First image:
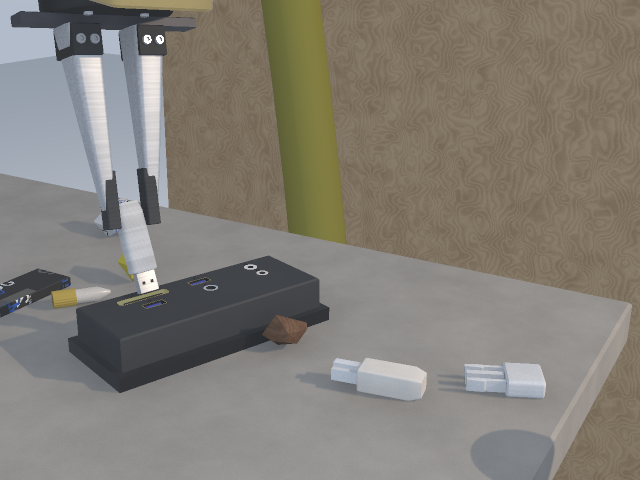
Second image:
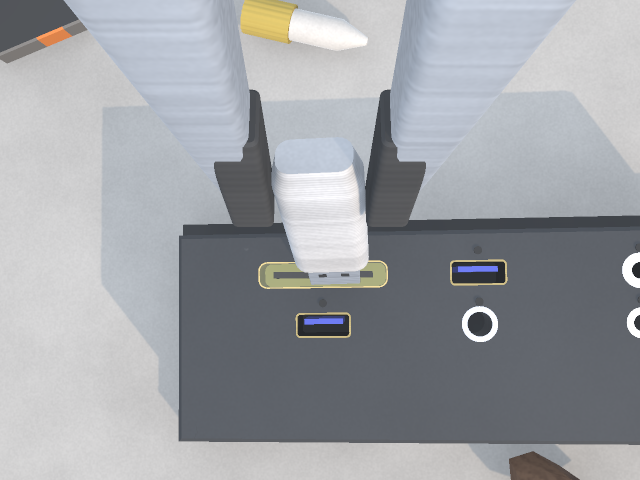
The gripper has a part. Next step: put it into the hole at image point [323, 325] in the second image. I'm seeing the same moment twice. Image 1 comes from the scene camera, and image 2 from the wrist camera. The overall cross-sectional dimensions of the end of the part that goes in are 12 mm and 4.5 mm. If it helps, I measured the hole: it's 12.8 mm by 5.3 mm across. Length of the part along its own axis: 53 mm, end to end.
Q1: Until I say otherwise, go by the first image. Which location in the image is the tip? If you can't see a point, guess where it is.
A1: (148, 291)
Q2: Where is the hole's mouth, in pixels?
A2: (154, 304)
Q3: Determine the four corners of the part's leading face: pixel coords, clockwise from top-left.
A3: (137, 294), (155, 289), (159, 288), (141, 294)
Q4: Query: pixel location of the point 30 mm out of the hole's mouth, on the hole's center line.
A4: (151, 254)
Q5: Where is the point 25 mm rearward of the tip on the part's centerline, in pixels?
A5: (137, 249)
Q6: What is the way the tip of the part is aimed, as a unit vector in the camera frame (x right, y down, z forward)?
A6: [0.24, 0.97, 0.05]
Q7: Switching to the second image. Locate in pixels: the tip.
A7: (335, 275)
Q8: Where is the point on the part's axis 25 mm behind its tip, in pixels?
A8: (327, 229)
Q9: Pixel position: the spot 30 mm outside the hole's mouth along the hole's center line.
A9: (311, 335)
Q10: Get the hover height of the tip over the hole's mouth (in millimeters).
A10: 2.7
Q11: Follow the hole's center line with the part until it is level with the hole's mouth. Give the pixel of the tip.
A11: (336, 275)
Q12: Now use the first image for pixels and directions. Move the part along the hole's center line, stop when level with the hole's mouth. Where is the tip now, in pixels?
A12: (148, 295)
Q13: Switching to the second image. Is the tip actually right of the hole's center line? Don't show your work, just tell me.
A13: Yes
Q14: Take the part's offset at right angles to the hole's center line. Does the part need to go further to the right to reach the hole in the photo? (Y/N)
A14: N
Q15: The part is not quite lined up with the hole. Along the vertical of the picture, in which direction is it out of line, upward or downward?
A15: Upward
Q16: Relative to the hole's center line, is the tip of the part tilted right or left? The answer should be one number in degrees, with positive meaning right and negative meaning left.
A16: 1
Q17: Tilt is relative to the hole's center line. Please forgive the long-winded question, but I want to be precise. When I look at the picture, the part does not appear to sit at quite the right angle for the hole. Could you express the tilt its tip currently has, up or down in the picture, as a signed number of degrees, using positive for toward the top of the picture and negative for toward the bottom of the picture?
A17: -22°
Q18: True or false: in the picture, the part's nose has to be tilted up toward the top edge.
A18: True
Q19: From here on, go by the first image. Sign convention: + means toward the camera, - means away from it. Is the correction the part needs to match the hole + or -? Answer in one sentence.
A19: The correction is +.
